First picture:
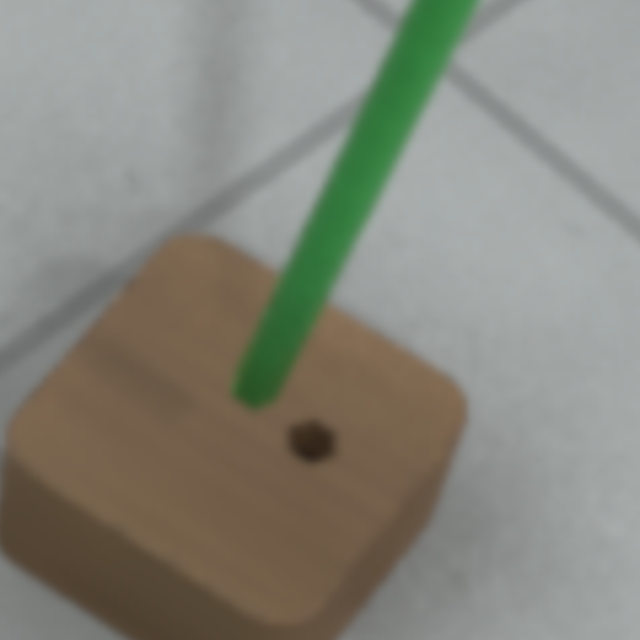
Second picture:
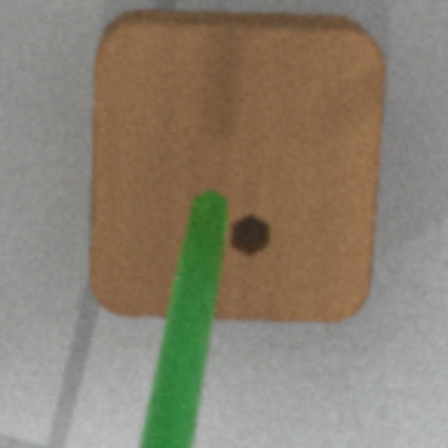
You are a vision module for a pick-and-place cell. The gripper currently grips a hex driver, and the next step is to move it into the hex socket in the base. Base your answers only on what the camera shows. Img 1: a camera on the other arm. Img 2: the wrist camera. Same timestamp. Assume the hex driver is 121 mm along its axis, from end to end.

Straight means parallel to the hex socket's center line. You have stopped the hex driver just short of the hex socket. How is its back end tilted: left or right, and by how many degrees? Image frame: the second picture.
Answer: Left, 4.1°

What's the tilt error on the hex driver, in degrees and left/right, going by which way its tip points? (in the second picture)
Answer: 4.1° right

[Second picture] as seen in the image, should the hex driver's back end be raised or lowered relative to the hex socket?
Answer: it should be raised.

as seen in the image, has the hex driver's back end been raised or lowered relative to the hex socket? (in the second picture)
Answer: it's been lowered.

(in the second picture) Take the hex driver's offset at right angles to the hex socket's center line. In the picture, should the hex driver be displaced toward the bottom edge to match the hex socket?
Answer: Yes

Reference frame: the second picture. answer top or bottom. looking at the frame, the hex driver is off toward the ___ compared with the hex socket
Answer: top

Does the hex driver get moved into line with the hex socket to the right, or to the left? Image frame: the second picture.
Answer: right
